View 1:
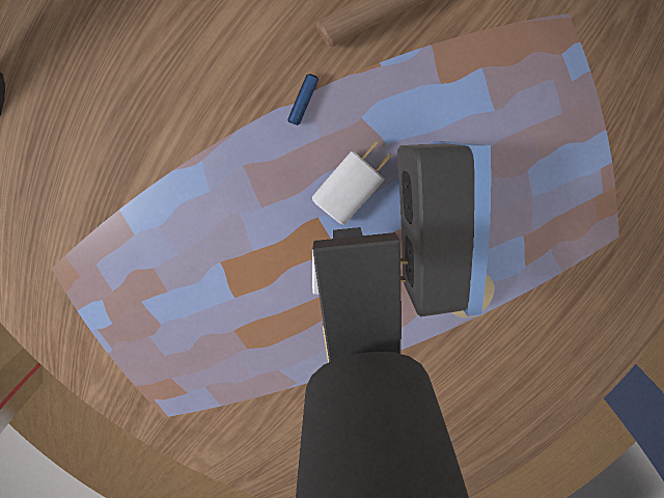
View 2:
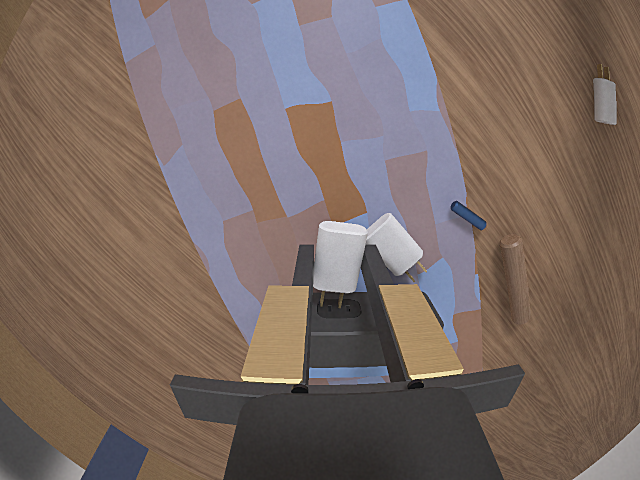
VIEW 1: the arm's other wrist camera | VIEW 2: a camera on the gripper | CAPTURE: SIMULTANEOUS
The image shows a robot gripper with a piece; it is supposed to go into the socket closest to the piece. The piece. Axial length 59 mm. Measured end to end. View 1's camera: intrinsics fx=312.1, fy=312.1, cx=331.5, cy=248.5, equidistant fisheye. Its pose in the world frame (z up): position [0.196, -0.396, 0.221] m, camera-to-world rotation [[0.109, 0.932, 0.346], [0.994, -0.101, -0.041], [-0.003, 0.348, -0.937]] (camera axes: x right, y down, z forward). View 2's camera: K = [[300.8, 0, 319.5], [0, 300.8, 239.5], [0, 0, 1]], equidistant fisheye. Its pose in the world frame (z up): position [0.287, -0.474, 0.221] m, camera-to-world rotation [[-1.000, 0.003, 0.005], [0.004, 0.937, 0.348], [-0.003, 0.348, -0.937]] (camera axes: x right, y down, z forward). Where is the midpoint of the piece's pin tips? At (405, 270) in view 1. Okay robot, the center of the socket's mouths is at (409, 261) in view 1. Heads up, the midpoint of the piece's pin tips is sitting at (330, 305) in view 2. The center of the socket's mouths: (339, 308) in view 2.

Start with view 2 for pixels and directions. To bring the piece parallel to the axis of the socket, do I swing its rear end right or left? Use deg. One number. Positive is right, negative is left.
-8

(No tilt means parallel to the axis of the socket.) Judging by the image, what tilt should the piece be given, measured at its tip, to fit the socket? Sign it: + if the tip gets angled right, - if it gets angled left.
8°

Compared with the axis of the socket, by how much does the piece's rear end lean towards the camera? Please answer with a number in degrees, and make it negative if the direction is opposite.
+3

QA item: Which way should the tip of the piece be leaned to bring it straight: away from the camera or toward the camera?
The tip should be leaned 3° toward the camera.

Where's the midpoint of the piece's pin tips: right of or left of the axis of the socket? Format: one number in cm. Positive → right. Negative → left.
-0.62

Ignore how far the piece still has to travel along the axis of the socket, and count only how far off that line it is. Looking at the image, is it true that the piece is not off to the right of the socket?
Yes

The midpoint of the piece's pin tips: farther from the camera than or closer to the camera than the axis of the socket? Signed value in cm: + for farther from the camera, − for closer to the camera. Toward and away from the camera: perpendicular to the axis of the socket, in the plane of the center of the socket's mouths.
+0.07
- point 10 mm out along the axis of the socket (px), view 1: (393, 263)
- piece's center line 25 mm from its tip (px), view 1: (367, 270)
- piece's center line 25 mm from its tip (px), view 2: (335, 274)
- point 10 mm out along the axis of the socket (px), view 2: (339, 296)
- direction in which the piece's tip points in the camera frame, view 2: [-0.13, 0.91, 0.40]
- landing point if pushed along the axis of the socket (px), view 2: (330, 307)
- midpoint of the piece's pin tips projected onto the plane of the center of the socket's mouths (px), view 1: (409, 269)

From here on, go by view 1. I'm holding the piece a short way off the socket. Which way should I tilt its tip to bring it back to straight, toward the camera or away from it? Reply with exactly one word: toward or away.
toward

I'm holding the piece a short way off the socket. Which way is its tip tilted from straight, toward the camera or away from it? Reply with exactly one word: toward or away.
away
